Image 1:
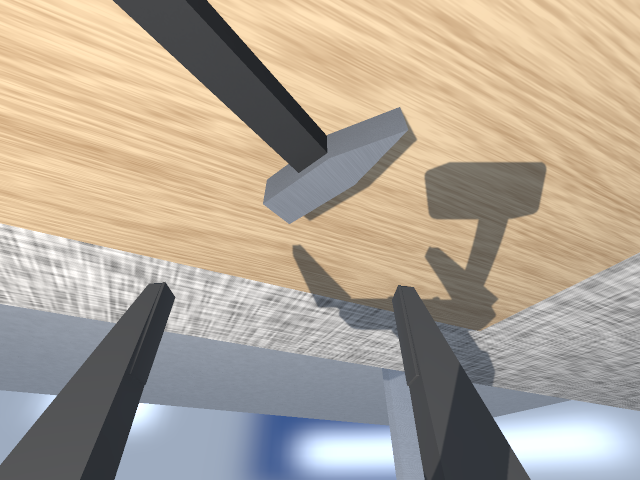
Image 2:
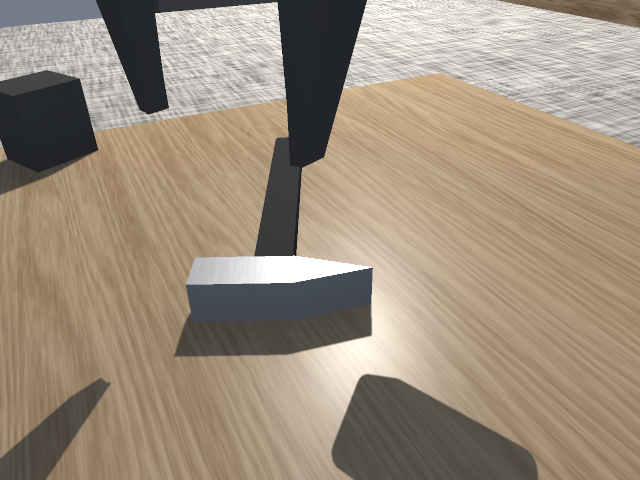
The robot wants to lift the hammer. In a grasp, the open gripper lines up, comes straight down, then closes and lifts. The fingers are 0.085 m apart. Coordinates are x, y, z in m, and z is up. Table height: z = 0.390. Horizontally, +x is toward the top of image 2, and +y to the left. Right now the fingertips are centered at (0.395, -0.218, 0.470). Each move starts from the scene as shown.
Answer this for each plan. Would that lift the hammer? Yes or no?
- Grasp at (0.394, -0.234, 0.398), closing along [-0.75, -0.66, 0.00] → Yes
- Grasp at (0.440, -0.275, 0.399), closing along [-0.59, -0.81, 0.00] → No
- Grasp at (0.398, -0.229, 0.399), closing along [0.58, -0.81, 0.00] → Yes
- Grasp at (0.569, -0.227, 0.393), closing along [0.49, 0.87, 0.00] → No
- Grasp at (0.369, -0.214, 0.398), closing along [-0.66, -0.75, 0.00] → No
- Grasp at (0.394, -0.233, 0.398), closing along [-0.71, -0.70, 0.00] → Yes
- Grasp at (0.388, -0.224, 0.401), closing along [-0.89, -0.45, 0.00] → Yes
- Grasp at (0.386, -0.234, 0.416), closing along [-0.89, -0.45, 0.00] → No
